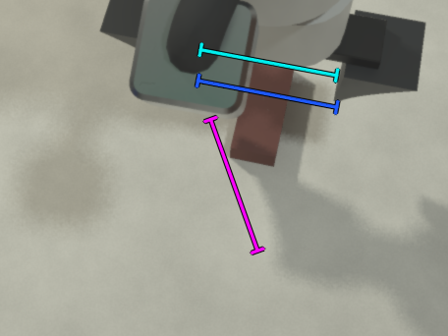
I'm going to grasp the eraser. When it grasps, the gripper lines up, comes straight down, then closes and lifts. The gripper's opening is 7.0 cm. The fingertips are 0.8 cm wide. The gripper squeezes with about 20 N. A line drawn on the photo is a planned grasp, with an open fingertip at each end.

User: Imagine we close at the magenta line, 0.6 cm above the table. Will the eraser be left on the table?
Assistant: Yes.
